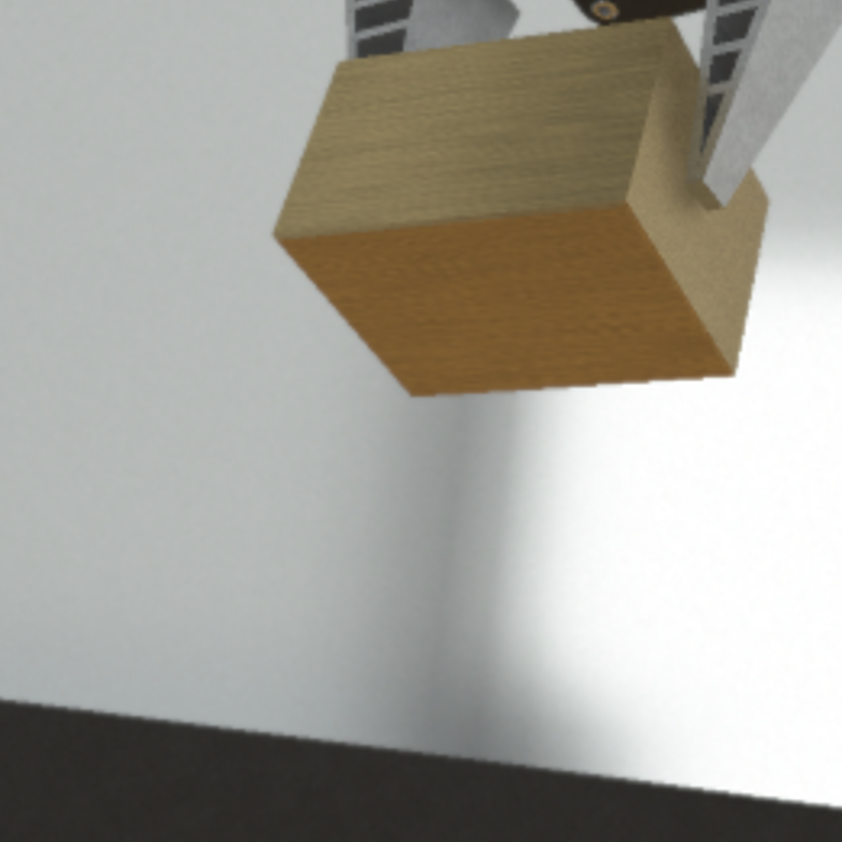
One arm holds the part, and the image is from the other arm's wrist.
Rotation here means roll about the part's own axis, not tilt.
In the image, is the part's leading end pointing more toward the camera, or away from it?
Toward
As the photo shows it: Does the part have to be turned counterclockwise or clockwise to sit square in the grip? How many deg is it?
8° counterclockwise
